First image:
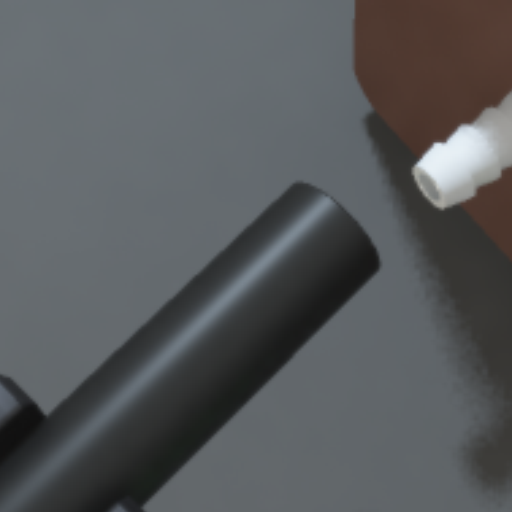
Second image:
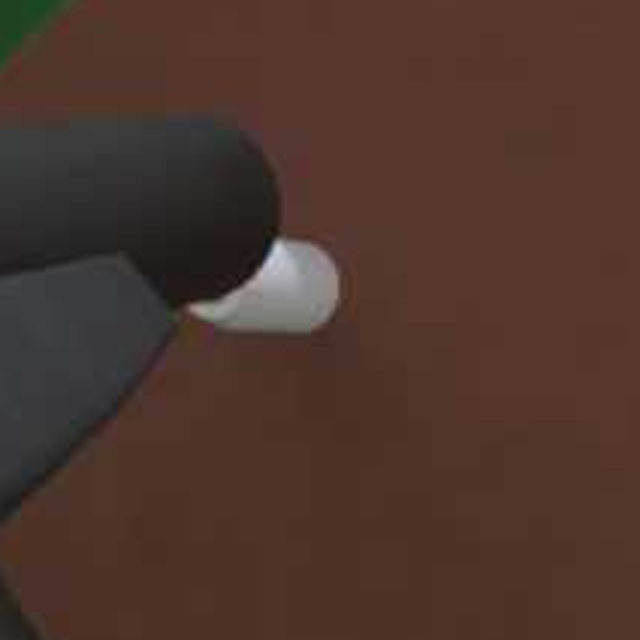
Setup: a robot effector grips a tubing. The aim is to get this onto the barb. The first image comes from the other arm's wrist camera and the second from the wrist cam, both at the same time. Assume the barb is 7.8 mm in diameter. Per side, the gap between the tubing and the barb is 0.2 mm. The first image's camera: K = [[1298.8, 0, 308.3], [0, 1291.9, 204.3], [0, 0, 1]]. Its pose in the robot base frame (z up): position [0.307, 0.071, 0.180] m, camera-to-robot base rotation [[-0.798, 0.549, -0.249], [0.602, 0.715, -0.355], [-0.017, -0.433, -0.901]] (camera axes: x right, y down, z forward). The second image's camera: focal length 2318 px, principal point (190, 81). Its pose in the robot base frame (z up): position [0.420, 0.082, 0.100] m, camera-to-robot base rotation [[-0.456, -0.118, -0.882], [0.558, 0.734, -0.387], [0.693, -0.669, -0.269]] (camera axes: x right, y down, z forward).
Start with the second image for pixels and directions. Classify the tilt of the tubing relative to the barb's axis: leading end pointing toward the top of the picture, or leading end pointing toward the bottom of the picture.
up
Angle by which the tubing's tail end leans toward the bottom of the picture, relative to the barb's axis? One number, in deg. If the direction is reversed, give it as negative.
+7
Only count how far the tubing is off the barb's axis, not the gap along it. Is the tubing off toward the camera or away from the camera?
toward the camera
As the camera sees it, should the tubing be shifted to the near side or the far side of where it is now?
the far side
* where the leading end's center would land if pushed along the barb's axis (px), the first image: (433, 159)
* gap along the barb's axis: 13.8 mm
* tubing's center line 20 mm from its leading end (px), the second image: (81, 226)
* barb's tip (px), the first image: (429, 187)
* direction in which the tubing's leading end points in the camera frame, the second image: [0.37, -0.01, 0.93]
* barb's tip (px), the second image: (212, 279)
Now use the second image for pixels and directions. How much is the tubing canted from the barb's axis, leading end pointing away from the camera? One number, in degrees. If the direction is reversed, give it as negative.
+6
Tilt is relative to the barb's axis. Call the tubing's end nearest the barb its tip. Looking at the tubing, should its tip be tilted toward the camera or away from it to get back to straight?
toward
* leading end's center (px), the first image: (336, 226)
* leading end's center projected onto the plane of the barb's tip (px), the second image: (275, 220)
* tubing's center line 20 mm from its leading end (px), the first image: (208, 351)
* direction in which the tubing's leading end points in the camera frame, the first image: [0.69, -0.66, 0.29]
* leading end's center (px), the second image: (194, 208)
